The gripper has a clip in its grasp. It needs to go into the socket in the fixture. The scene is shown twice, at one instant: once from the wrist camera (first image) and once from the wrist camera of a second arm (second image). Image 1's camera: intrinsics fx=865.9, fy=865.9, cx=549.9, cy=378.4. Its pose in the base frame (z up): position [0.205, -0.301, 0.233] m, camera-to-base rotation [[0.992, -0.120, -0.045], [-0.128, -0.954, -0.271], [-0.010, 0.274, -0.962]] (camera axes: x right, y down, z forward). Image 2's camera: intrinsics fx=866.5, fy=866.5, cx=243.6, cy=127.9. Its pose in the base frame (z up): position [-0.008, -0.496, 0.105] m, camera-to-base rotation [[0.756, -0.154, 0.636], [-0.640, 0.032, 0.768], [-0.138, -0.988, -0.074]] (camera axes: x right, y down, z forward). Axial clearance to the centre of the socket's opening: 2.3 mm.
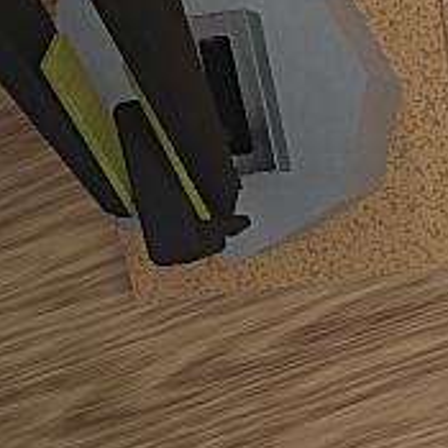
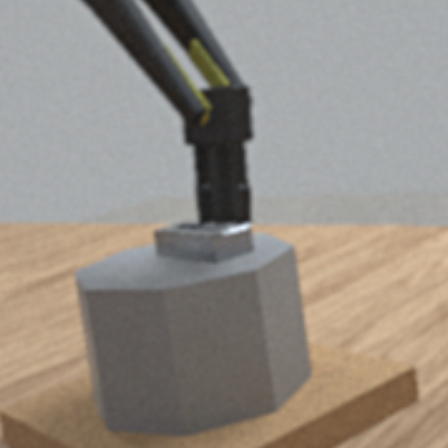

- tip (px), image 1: (228, 179)
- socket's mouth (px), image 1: (226, 97)
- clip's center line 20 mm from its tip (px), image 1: (195, 181)
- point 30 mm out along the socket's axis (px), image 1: (156, 89)
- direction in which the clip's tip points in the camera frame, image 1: [-0.08, -0.24, 0.97]
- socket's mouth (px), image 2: (200, 227)
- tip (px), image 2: (225, 224)
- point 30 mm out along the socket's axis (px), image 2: (186, 128)
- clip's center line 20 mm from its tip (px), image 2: (219, 154)
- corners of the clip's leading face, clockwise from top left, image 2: (198, 224), (211, 222), (252, 224), (239, 226)
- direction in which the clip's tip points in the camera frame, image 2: [0.08, 1.00, 0.00]
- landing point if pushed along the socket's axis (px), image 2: (226, 232)
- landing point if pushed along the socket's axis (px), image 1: (232, 179)
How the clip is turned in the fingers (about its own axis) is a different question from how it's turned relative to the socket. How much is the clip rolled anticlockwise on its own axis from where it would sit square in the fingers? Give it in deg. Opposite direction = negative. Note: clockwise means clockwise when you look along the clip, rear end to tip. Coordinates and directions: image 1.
8.1
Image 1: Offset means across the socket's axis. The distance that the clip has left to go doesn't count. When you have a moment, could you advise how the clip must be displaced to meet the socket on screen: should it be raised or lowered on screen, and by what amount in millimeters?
Raised, 15 mm
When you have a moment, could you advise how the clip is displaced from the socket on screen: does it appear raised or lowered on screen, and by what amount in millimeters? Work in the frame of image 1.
Lowered, 15 mm
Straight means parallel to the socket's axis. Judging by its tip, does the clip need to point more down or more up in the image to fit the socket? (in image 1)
up
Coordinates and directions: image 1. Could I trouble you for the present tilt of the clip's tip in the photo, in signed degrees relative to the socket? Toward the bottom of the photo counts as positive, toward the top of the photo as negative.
+1.9°
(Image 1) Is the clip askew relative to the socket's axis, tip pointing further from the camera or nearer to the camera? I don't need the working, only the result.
further
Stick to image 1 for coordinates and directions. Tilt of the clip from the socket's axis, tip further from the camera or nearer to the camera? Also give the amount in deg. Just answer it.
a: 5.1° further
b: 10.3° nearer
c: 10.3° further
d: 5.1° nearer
a
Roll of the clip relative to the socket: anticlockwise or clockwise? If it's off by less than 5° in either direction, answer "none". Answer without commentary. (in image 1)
none
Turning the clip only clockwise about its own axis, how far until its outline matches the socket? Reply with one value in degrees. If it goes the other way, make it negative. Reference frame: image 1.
0.5
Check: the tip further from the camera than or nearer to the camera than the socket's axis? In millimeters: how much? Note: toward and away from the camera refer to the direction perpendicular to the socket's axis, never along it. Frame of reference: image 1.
1 mm further
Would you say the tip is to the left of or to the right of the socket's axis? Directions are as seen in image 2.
right
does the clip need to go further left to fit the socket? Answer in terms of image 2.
yes
